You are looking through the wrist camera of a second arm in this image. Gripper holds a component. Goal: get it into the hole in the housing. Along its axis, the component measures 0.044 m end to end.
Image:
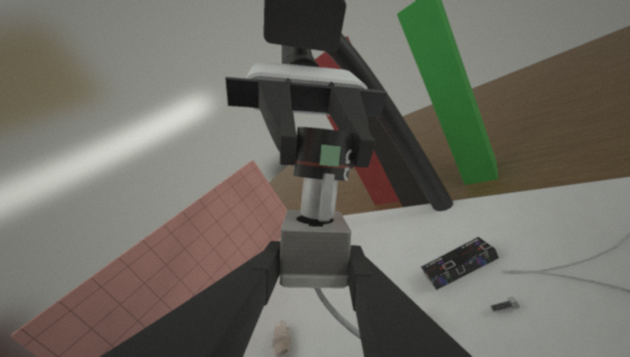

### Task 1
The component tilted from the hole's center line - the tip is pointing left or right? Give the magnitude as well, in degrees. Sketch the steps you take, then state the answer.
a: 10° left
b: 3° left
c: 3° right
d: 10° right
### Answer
Tip at (317, 214)
30 mm back along its center line: (323, 158)
If it were straight, that would be at (319, 157)
The difference has a component of 3.5 px right
At about 1.94 px/mm, that's 3.5 / 1.94 = 1.8 mm
Its rear end leans asin(1.8 / 30) = 3° that way, so its tip points left
So: b

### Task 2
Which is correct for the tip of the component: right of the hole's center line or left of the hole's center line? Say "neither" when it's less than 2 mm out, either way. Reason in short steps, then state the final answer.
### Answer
Tip at (317, 214), hole at (315, 219)
Gap along the axis ≈ 2.9 mm
Pushed straight in, it lands at (316, 220)
Its miss has a component of 2.0 px right
Scale that way ≈ 1.87 px/mm
Offset = 2.0 / 1.87 = 1.1 mm
So: neither

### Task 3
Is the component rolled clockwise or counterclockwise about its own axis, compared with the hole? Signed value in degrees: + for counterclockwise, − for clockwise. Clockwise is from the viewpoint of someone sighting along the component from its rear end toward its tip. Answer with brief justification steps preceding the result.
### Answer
Across its tip, its midline runs from (301, 214) to (331, 215)
Matched to the hole, that would run from (301, 213) to (333, 216)
So it's rolled about 16° counterclockwise
So: +16

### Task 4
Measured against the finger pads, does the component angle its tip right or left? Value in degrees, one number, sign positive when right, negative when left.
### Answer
-3

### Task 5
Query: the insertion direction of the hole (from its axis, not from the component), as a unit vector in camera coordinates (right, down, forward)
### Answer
[-0.04, 0.99, 0.11]

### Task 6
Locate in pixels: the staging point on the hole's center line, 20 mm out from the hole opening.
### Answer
(316, 182)

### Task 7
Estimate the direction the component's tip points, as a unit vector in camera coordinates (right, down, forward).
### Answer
[-0.10, 0.99, 0.11]
